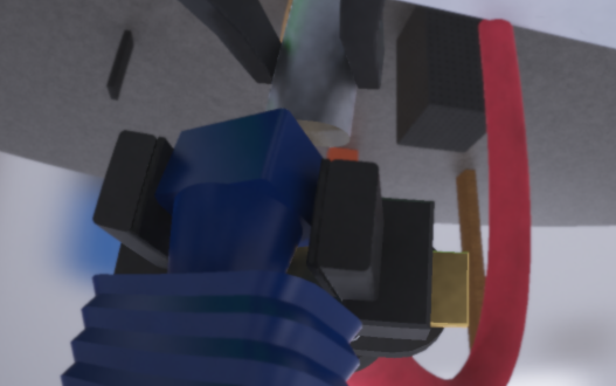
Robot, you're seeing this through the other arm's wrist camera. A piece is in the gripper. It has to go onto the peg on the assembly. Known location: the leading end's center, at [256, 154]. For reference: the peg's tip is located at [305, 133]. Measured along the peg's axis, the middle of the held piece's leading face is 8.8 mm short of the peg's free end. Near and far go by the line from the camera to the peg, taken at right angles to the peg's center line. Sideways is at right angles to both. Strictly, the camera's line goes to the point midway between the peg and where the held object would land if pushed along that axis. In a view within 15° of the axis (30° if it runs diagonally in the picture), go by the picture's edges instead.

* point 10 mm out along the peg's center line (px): [298, 177]
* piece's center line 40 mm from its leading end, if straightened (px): [225, 357]
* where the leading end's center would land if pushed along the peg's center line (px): [264, 114]
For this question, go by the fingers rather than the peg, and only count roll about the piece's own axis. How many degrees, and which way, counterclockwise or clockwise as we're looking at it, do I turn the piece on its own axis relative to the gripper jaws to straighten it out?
23 degrees clockwise
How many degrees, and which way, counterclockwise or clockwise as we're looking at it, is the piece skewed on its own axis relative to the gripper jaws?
23 degrees counterclockwise
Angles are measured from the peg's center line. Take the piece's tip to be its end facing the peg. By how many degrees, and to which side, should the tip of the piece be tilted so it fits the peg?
4° to the left
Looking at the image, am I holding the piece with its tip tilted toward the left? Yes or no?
No
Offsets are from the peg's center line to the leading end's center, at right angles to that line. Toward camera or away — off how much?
5.1 mm toward the camera.
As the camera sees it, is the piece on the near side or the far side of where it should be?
the near side
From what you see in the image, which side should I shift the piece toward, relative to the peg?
The right
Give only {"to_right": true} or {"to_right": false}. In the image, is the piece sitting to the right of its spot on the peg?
{"to_right": false}
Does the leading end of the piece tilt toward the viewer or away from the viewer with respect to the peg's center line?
away
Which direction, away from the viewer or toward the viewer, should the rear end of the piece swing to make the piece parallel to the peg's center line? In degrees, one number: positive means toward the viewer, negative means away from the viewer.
-18
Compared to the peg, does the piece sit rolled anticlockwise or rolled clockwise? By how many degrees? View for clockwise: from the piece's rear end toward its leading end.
anticlockwise, 23°
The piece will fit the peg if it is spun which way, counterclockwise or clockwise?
clockwise
